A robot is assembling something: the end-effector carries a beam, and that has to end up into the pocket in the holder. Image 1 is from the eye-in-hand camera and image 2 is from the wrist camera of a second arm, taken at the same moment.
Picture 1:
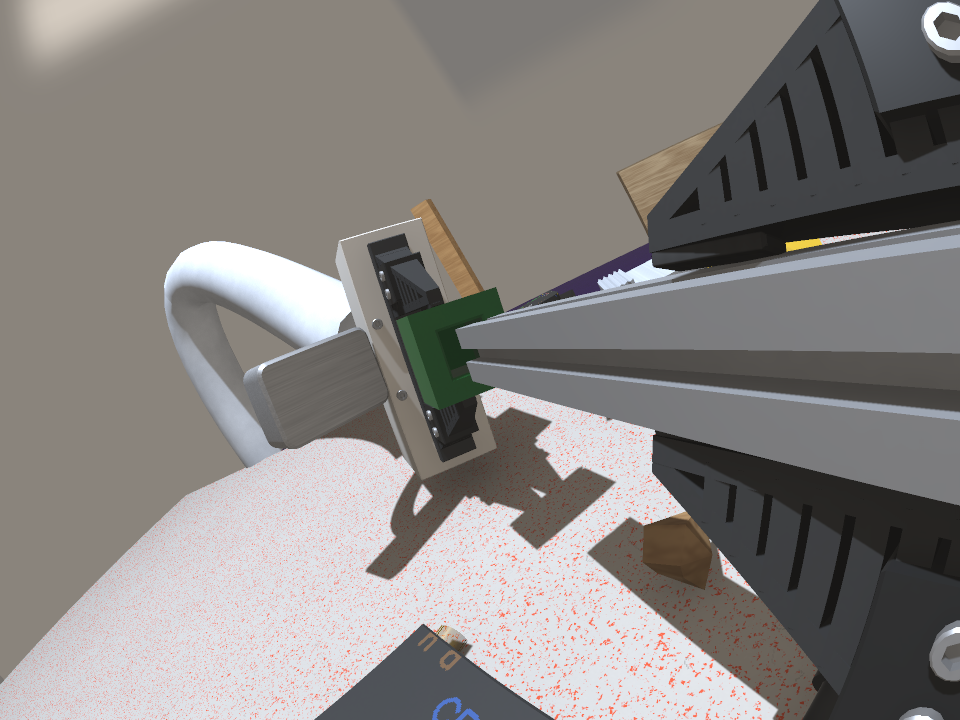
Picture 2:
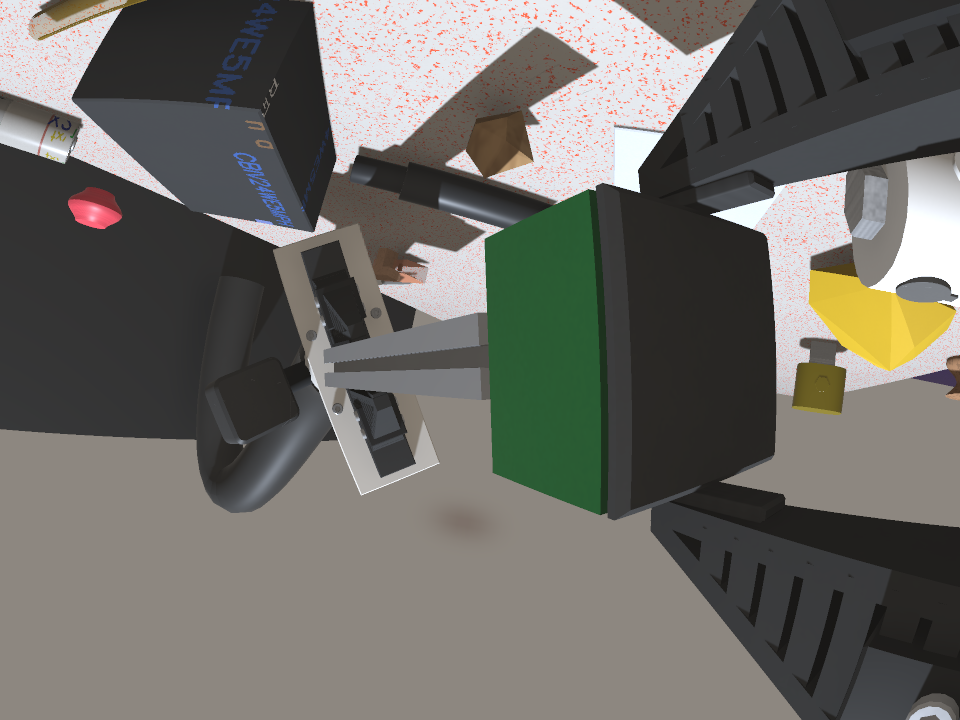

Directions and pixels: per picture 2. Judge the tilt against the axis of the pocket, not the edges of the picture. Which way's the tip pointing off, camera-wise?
Away from the camera.
